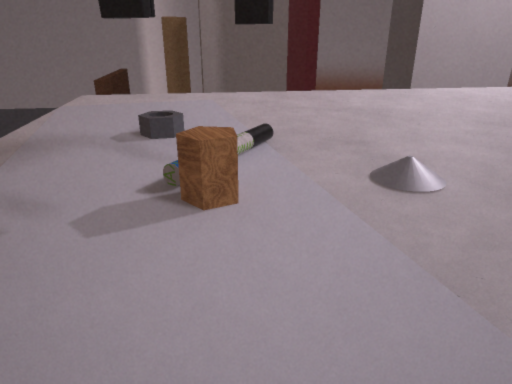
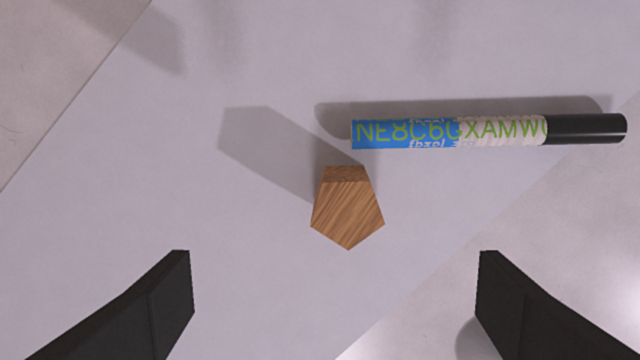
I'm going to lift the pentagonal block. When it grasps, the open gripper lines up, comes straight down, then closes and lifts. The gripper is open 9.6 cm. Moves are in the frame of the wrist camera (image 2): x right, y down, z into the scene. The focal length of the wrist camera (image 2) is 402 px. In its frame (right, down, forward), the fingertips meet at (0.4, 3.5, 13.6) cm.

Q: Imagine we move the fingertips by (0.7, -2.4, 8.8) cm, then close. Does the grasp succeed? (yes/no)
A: yes

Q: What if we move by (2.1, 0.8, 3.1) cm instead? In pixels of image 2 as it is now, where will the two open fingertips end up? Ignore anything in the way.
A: (265, 282) and (497, 283)

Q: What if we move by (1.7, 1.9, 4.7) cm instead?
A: (261, 297) and (472, 298)

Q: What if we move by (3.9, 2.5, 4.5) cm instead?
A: (310, 311) and (524, 313)

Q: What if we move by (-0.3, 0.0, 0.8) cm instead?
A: (191, 275) and (458, 276)

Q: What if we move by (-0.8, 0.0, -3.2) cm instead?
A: (124, 312) and (494, 314)

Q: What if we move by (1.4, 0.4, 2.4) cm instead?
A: (245, 275) and (487, 275)
